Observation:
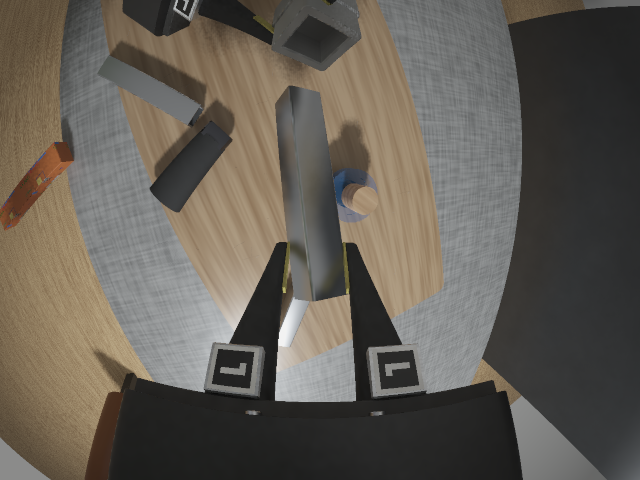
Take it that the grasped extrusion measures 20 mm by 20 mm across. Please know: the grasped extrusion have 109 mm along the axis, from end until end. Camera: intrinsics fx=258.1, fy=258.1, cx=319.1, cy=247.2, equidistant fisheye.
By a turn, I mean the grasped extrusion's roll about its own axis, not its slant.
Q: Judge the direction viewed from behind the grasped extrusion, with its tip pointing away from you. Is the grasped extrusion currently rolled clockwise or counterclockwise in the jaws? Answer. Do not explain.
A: Clockwise
